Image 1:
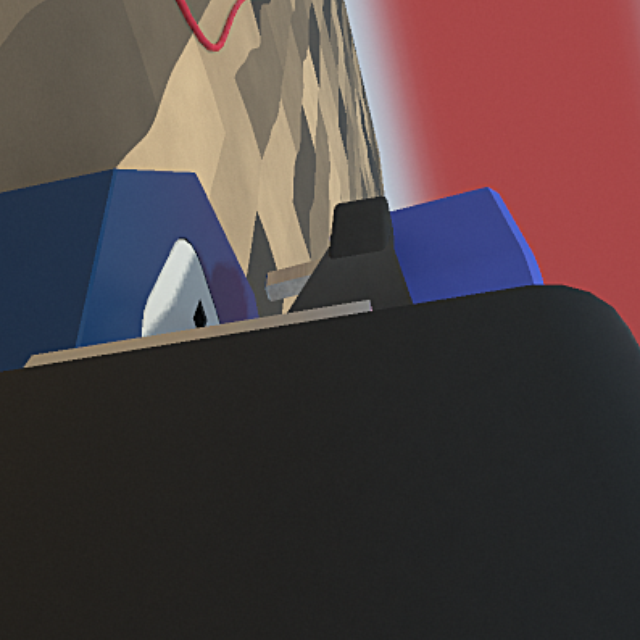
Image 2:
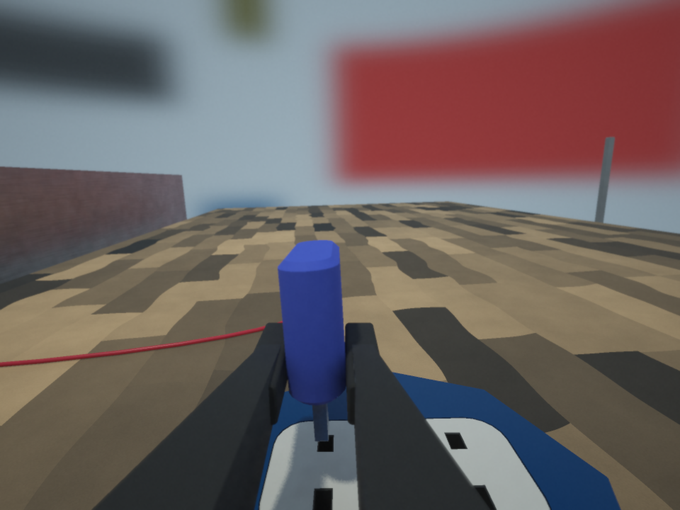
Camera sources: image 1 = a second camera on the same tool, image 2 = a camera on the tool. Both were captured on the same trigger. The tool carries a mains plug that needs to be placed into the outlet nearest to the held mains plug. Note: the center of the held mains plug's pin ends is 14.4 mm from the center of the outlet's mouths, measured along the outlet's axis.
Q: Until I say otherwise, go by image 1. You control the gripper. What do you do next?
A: Tilt the mains plug's tail end 3 degrees down in the image, pivoting on its leading end. Move the mains plug 4.1 mm down in the image and 7.0 mm toward the camera. Then slide it straight in.
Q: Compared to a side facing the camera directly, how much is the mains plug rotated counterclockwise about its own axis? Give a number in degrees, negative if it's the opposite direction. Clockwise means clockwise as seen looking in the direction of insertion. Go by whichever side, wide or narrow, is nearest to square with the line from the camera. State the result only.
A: 29
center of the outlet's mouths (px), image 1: (190, 348)
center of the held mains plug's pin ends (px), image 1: (264, 313)
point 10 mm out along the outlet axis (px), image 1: (238, 339)
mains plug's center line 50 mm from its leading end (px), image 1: (494, 254)
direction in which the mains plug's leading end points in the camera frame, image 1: [-0.97, 0.25, 0.02]
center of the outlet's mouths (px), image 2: (324, 468)
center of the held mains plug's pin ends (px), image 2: (323, 412)
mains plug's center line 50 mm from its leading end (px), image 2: (313, 266)
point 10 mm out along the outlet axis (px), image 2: (323, 441)
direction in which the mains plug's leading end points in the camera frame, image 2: [0.06, 0.98, 0.17]
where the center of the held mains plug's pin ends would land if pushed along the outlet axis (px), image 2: (325, 449)
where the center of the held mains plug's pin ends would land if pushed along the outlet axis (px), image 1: (197, 326)
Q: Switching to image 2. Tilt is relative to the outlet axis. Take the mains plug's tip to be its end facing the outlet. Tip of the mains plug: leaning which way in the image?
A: Right
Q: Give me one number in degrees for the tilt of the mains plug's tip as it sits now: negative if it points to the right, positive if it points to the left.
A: -2°
